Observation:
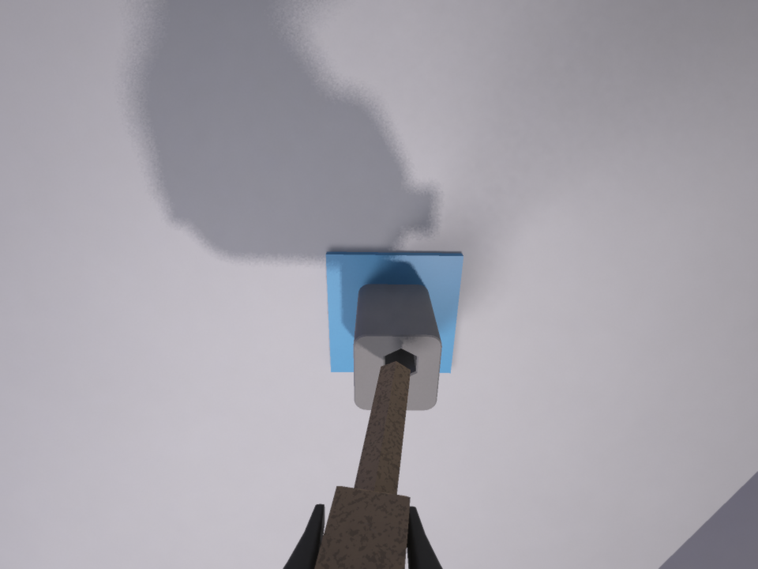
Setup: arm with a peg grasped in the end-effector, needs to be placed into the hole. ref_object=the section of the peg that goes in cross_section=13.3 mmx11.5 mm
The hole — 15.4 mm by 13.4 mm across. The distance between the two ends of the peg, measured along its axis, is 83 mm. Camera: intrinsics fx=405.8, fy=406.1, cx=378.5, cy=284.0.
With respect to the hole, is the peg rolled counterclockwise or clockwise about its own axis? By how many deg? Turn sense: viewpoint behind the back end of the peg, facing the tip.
clockwise, 1 deg
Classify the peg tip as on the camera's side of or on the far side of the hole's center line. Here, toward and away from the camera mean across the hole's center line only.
camera's side
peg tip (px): (395,375)
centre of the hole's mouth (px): (400,364)
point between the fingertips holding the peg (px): (365,513)
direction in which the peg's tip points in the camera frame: [0.14, -0.42, 0.89]
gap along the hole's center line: 12.9 mm
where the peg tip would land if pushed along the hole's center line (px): (393,355)
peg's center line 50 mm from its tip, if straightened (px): (402,489)
